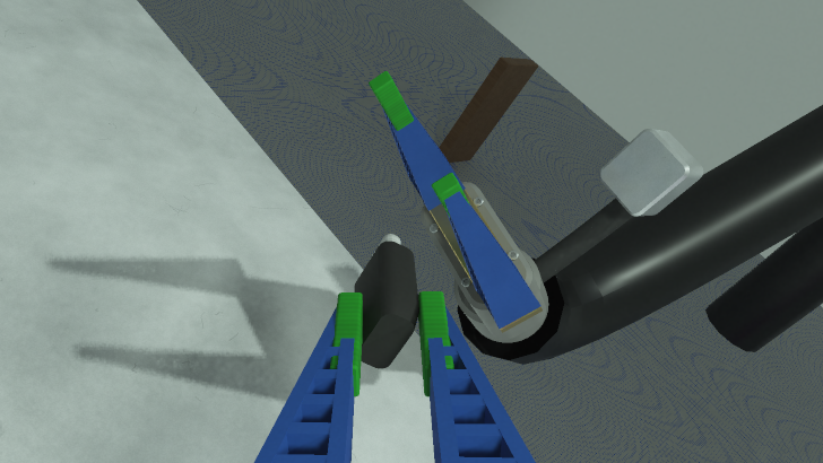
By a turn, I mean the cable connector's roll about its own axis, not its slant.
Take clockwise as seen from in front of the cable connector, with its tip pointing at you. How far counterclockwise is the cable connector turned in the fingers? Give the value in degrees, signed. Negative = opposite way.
+30

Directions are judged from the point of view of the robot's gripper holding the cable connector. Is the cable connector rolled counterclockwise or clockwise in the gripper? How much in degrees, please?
clockwise, 30 degrees

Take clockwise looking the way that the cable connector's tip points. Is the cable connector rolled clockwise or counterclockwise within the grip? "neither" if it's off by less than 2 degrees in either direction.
clockwise

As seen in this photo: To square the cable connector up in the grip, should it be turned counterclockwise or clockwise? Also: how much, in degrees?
counterclockwise, 30 degrees

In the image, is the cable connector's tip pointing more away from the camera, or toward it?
away
